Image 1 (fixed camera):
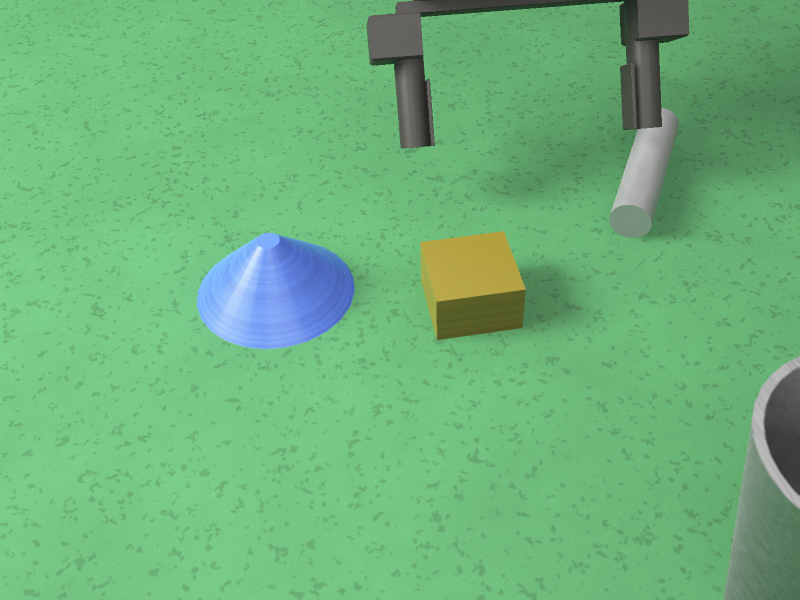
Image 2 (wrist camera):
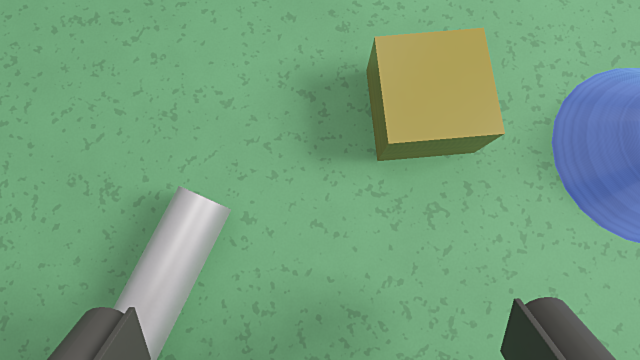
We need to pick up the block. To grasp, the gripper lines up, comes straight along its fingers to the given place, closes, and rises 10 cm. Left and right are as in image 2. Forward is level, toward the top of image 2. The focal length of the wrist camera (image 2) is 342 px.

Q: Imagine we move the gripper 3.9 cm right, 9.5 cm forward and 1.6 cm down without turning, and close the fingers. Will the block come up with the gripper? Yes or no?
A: Yes

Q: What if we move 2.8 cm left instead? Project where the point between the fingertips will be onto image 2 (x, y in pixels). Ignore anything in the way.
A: [217, 328]

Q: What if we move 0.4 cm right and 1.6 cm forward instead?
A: [339, 268]

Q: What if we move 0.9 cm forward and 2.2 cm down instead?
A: [324, 284]

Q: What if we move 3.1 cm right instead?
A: [441, 329]

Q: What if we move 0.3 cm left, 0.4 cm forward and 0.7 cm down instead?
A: [312, 309]

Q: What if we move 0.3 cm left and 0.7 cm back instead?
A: [311, 356]
